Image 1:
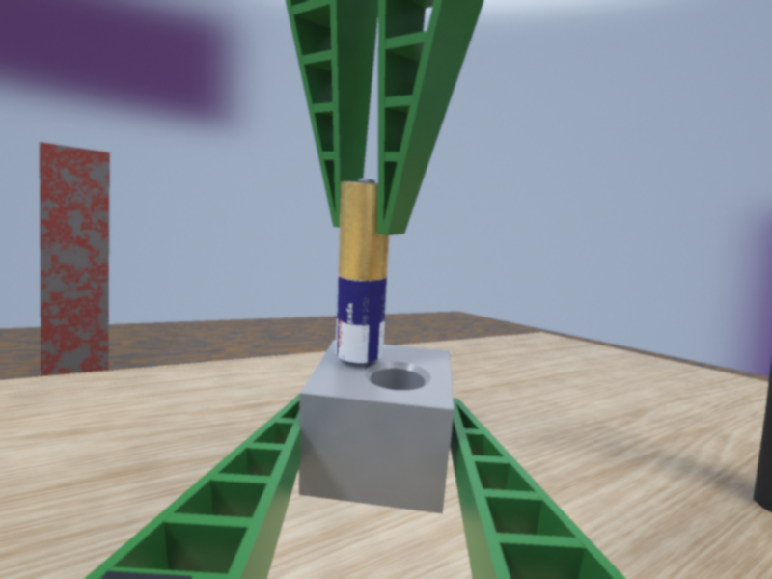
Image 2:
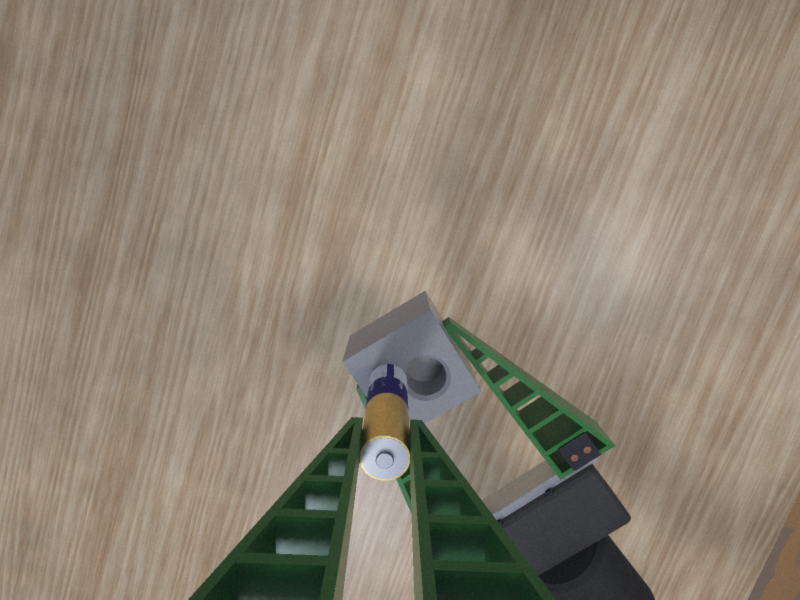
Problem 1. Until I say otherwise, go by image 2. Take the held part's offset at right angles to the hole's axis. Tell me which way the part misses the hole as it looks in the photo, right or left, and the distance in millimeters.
Left, 18.7 millimeters
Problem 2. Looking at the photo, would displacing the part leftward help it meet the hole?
No
